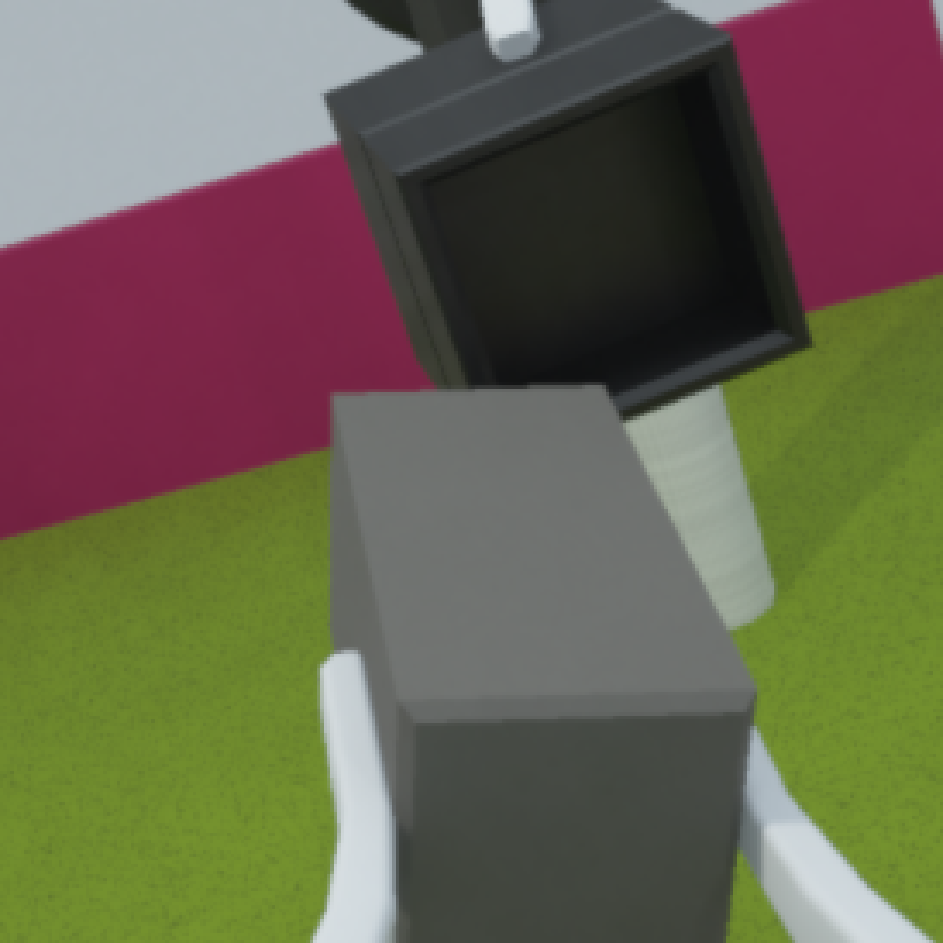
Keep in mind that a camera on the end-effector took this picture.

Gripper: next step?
Swing the gripped square peg's rear end 6° right and 4° toward the top of the picture, pivoting on its leading end. Turn it 19° counterclockwise, as seen from its rear end. Move the gripped square peg 13.1 mm right and 18.8 mm toward the top of the picture. Then push it straight in.
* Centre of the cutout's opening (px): [611, 263]
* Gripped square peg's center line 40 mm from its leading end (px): [556, 806]
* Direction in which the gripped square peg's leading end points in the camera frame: [-0.01, -0.43, 0.90]
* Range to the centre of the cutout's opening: 16.5 cm
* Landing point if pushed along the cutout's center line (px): [445, 479]
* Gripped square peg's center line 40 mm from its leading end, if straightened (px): [630, 764]
